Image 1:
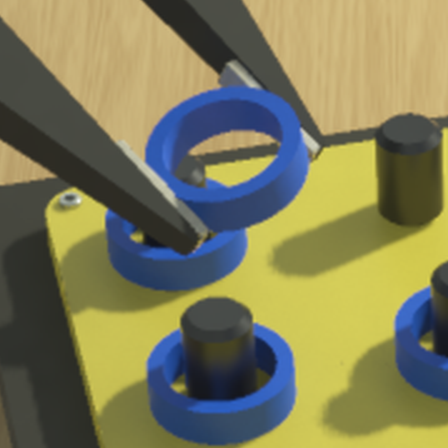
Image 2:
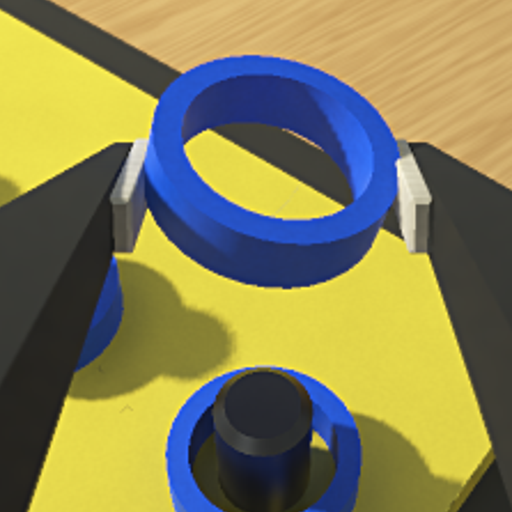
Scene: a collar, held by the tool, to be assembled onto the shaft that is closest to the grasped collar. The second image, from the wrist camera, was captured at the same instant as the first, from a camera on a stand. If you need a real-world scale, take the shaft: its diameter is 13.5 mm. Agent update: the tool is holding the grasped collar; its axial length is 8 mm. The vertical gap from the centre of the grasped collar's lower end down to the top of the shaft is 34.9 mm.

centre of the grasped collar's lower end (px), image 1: (232, 174)
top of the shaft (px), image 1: (215, 313)
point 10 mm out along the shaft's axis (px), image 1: (212, 270)
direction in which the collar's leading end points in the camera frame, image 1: [0.16, 0.62, 0.77]
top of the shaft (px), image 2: (262, 404)
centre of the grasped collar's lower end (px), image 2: (263, 190)
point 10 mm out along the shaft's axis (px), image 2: (261, 363)
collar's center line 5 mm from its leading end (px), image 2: (272, 161)
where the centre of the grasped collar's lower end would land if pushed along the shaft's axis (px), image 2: (265, 359)
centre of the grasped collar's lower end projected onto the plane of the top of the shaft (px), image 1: (243, 328)
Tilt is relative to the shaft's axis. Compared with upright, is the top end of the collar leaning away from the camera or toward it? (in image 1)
toward
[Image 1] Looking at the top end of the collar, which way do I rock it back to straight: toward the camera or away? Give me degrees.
Away from the camera, 9°
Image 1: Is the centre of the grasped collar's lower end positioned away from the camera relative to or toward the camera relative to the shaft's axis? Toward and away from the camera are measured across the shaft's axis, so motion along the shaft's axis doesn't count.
toward
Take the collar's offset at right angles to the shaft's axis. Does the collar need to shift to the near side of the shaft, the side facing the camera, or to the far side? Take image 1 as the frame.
far
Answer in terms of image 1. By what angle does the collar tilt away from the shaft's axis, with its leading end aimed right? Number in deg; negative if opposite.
+9
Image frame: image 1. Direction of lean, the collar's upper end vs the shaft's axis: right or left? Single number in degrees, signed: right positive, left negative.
-9
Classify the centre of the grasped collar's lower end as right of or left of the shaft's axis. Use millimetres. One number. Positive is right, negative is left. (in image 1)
+4.8
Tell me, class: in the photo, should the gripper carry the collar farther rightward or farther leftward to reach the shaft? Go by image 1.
It should carry it farther leftward.
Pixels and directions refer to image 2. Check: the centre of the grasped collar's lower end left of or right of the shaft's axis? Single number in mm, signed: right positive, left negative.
+0.5
